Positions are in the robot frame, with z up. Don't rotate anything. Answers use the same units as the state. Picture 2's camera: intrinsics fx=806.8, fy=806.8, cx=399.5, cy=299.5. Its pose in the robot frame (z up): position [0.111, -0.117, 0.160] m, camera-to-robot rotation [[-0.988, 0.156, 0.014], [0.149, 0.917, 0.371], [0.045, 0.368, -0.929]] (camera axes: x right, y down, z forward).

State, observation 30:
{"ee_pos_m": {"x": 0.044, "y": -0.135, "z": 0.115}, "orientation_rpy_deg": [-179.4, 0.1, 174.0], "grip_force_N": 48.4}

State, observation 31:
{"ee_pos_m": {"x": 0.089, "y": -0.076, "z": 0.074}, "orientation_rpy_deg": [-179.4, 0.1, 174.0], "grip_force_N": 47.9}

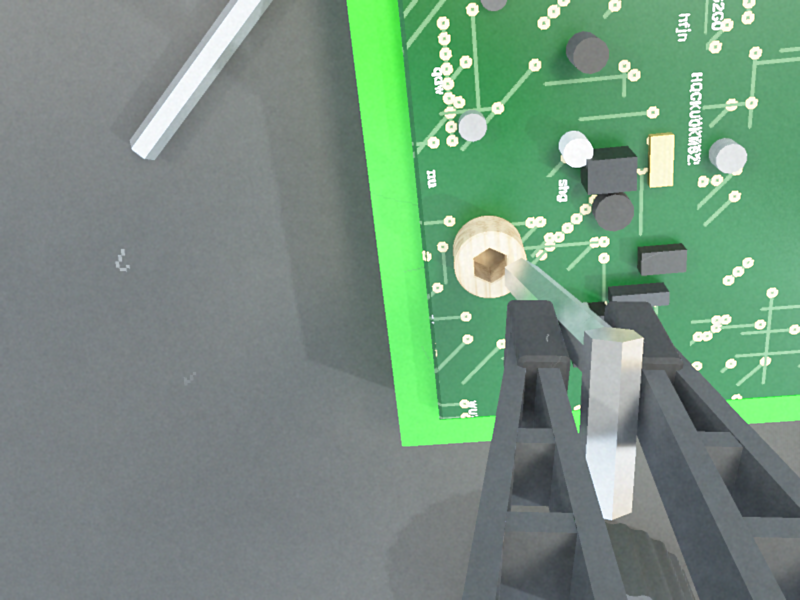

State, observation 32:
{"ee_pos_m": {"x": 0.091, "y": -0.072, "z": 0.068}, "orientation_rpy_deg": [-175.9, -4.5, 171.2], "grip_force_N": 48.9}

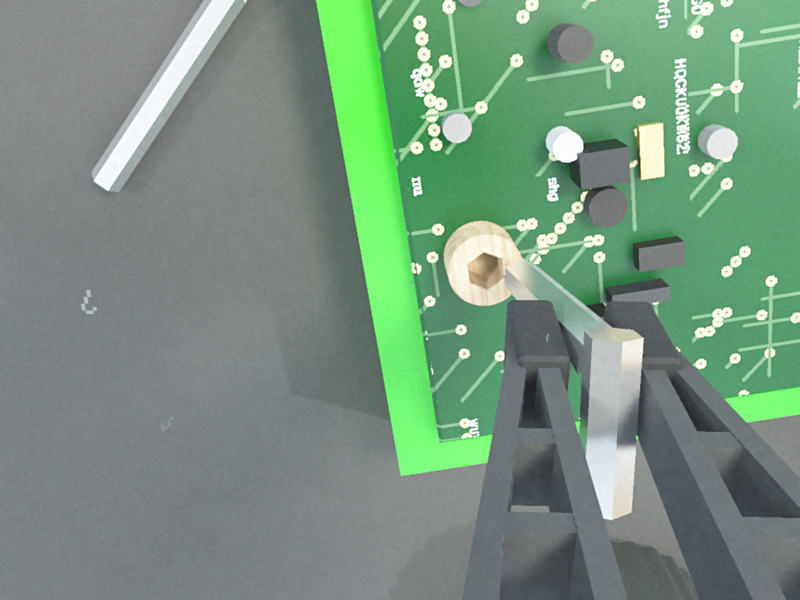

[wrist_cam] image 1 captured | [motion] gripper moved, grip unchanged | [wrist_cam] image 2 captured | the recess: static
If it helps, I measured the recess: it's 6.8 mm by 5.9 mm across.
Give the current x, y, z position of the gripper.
{"x": 0.091, "y": -0.072, "z": 0.068}
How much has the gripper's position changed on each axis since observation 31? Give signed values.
{"x": 0.002, "y": 0.004, "z": -0.006}
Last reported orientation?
[-175.9, -4.5, 171.2]
